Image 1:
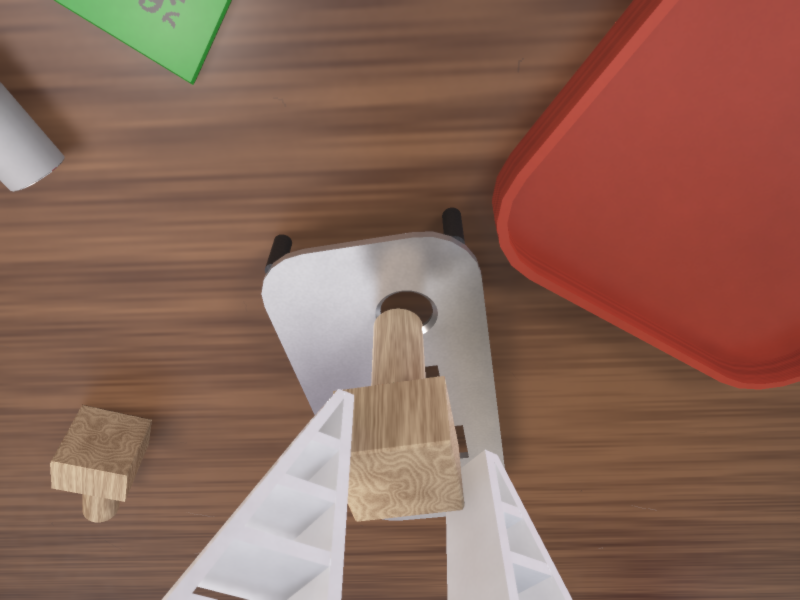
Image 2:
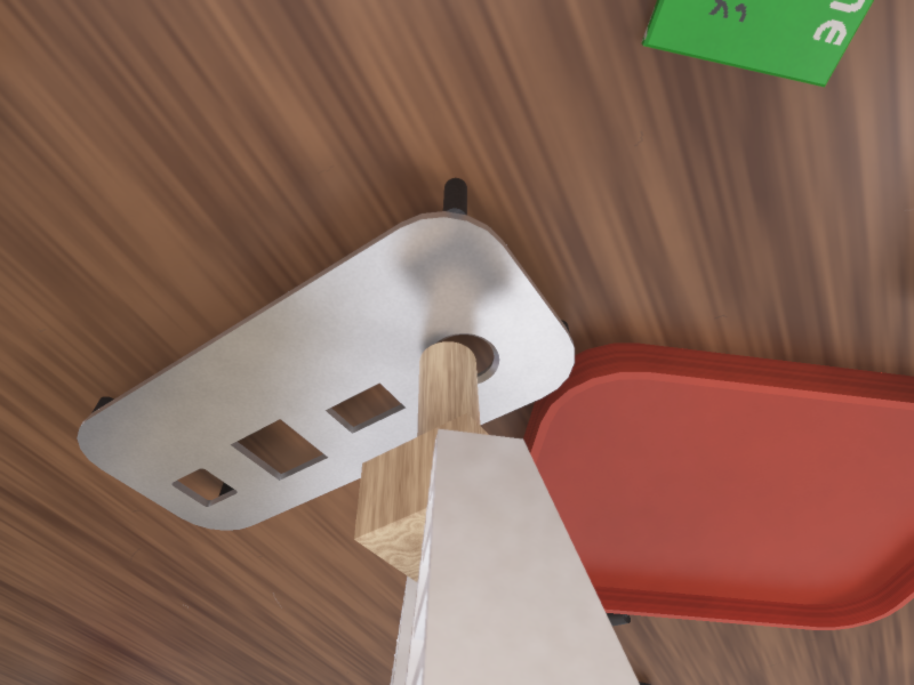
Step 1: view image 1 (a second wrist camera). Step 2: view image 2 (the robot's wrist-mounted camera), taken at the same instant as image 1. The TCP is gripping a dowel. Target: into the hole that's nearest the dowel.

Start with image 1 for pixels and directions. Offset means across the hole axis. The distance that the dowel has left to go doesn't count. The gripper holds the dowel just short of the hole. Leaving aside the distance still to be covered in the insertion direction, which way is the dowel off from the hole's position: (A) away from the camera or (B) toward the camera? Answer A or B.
A
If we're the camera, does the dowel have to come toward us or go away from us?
toward us
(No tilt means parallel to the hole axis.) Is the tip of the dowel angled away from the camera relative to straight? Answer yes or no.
yes
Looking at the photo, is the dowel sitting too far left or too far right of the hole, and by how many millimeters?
Too far left, 2.2 mm
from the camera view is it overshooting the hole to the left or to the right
to the left
